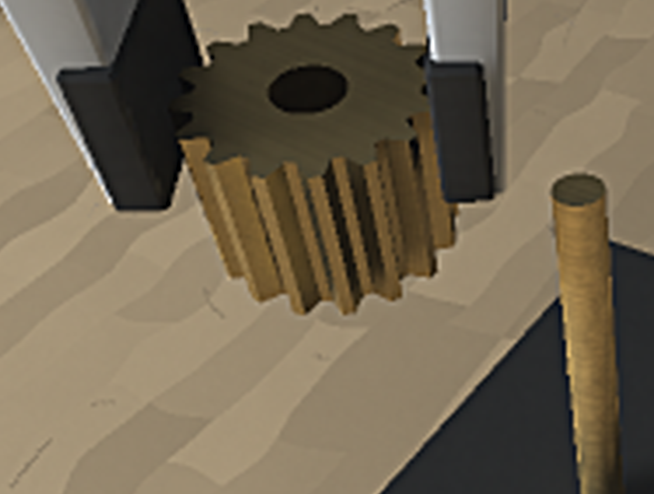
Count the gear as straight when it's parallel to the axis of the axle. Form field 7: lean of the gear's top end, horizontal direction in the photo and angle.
Right, 2°

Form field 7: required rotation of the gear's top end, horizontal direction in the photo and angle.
Left, 2°

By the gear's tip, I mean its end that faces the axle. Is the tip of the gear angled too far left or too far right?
Too far left

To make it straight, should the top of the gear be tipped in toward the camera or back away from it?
It should be tipped 7 degrees back away from the camera.

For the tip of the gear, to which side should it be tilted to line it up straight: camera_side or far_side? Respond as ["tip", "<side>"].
["tip", "camera_side"]

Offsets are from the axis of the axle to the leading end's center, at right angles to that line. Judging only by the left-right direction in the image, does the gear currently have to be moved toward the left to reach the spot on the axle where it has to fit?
No

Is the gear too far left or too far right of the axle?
left

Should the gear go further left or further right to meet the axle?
right

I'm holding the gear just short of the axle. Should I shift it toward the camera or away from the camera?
I should shift it away from the camera.

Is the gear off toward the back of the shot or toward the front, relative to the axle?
Toward the front

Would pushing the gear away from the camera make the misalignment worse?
No
